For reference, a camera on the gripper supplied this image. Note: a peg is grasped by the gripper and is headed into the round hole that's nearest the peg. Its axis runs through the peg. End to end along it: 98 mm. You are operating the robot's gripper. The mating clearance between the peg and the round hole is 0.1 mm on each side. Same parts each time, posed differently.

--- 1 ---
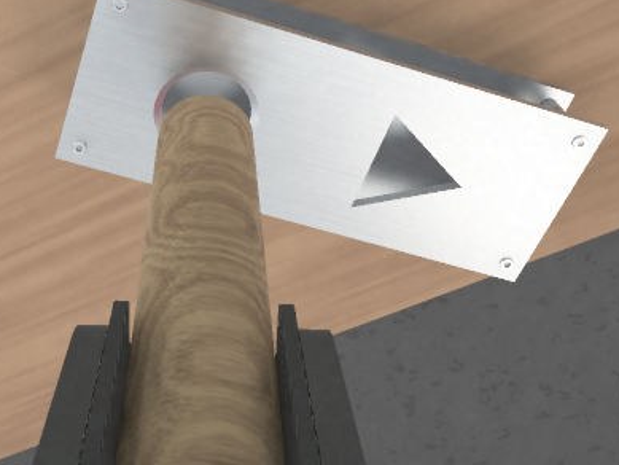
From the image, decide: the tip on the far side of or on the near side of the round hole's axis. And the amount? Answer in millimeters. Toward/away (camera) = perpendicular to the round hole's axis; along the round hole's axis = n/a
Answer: 0.0 mm
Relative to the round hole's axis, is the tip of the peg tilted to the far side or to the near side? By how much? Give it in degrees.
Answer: 0 deg
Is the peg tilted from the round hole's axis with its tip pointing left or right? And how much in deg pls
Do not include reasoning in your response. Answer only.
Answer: 0 deg
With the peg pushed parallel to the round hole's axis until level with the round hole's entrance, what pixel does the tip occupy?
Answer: (206, 115)
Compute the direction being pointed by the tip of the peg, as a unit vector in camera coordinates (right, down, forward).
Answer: [-0.01, -0.43, 0.90]

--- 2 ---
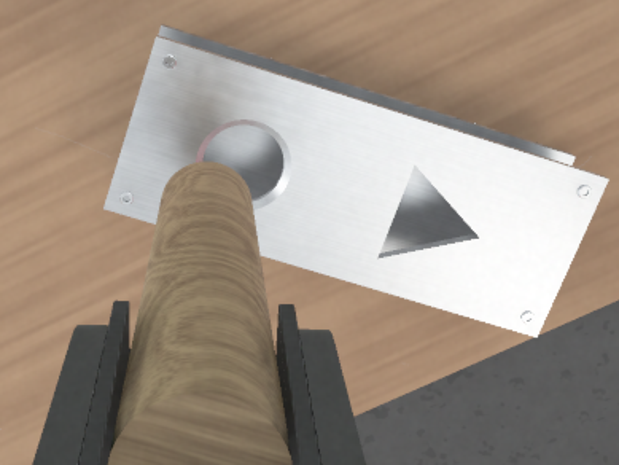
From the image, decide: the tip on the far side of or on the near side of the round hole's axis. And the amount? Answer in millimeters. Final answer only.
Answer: 1.1 mm to the far side
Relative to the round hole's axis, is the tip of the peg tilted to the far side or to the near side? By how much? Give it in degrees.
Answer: 2 deg to the far side
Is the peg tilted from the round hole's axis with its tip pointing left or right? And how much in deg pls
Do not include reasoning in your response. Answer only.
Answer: 0 deg
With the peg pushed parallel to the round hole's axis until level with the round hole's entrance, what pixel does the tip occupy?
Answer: (207, 171)
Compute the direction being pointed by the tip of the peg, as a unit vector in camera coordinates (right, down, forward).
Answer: [-0.01, -0.18, 0.98]

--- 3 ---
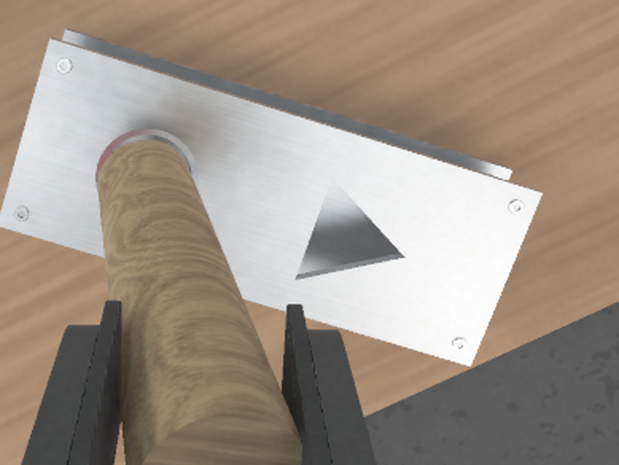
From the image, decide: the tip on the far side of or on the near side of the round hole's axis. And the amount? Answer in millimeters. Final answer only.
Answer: 2.5 mm to the near side
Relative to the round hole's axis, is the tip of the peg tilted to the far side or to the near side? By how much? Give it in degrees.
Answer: 2 deg to the near side
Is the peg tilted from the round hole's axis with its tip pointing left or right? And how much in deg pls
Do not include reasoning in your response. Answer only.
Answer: 12 deg left
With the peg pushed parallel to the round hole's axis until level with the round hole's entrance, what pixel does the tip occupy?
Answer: (148, 169)
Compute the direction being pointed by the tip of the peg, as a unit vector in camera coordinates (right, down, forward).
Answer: [-0.19, -0.26, 0.95]

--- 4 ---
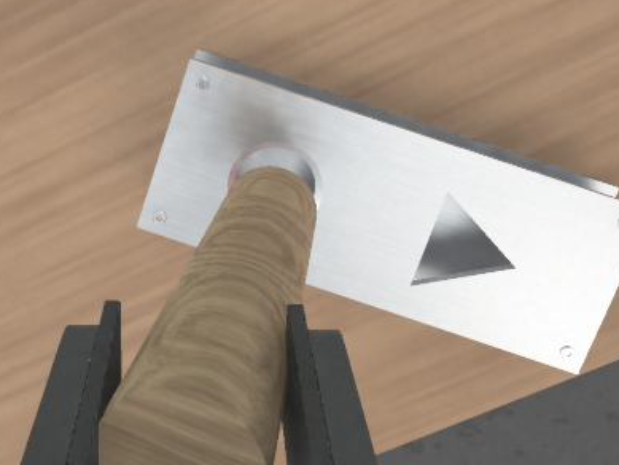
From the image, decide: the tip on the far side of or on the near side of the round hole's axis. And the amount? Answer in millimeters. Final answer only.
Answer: 3.2 mm to the near side
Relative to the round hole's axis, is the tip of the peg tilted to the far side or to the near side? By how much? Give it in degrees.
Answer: 0 deg
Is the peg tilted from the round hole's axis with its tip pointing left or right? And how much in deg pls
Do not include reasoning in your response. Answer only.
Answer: 7 deg right
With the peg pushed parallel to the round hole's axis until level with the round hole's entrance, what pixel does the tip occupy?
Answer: (271, 177)
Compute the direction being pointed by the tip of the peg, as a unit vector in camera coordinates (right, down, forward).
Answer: [0.19, -0.17, 0.97]

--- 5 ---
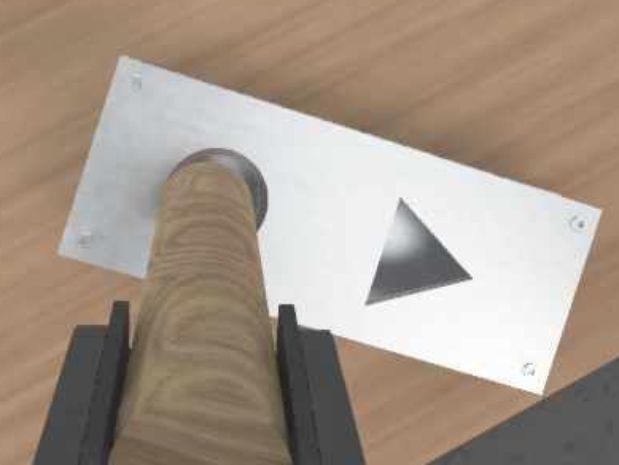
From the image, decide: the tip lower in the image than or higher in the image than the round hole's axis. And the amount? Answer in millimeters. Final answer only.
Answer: 0.4 mm lower
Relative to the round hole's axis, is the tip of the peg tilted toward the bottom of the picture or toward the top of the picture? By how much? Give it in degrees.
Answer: 8 deg up
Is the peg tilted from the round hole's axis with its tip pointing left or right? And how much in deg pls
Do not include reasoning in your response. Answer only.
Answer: 5 deg right
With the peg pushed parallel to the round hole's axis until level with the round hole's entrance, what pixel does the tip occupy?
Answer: (205, 202)
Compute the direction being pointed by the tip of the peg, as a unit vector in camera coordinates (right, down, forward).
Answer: [-0.01, -0.18, 0.98]

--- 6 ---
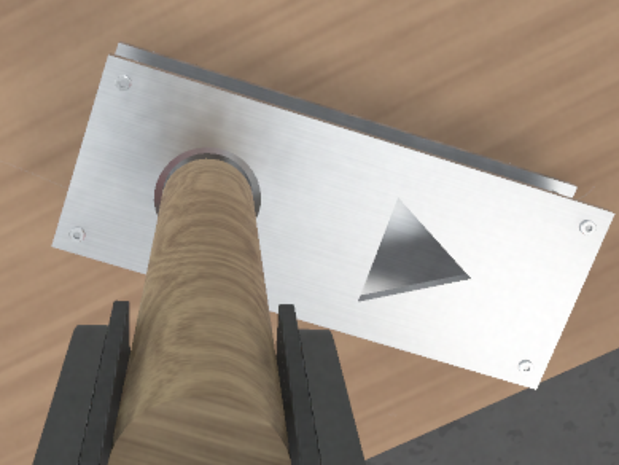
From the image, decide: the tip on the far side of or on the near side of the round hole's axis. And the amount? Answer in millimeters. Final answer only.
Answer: 0.0 mm
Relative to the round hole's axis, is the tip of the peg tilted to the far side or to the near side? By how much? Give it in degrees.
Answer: 0 deg
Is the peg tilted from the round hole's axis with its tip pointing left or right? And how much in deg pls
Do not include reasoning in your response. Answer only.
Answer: 0 deg
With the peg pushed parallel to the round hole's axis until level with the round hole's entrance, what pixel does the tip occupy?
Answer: (207, 198)
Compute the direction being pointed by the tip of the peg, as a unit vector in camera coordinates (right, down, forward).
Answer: [0.00, -0.19, 0.98]
